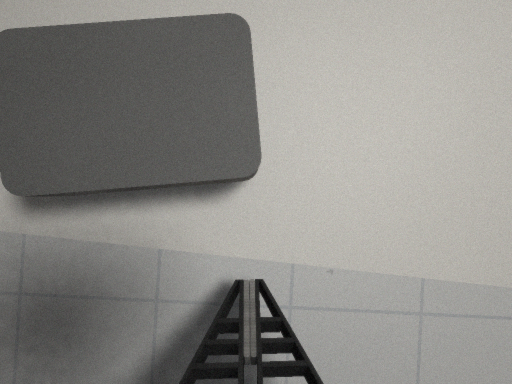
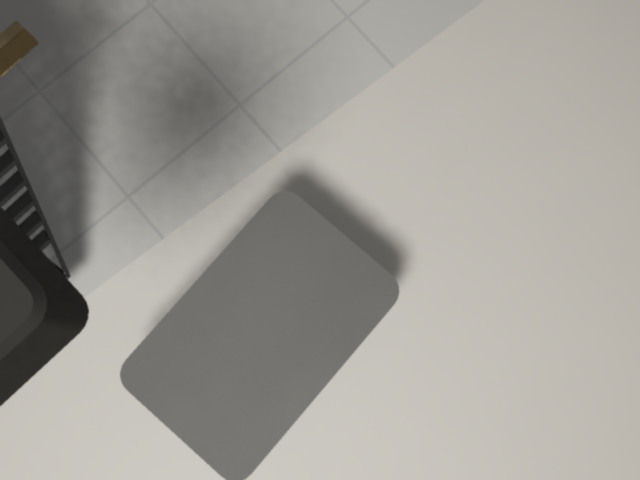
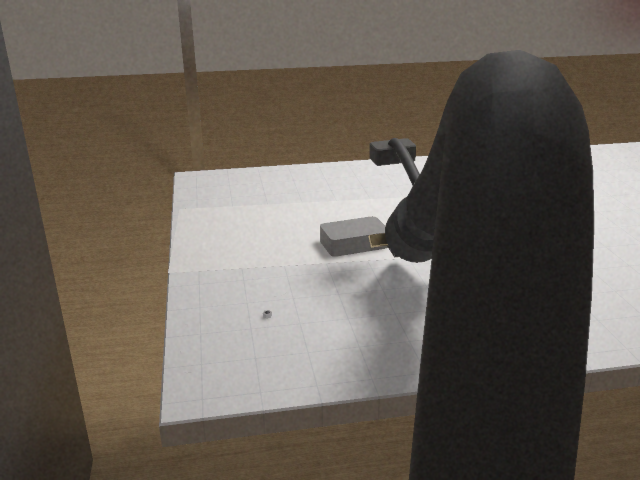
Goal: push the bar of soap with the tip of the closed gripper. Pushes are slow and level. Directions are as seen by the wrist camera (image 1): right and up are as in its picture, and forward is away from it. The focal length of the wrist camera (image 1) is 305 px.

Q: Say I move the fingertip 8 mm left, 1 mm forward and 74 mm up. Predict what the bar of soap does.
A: It slides, and turns counterclockwise by about 30° (seen from above).

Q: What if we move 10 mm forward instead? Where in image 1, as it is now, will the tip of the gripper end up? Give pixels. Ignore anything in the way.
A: (249, 277)

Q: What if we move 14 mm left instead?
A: (214, 284)

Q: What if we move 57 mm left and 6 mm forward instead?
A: (111, 280)

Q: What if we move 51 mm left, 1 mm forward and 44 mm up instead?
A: (121, 171)
